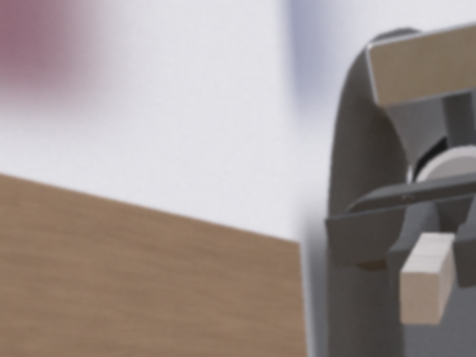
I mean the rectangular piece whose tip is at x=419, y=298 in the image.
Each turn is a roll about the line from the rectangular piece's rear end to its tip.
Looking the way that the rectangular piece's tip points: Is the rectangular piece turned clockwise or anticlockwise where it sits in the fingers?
anticlockwise
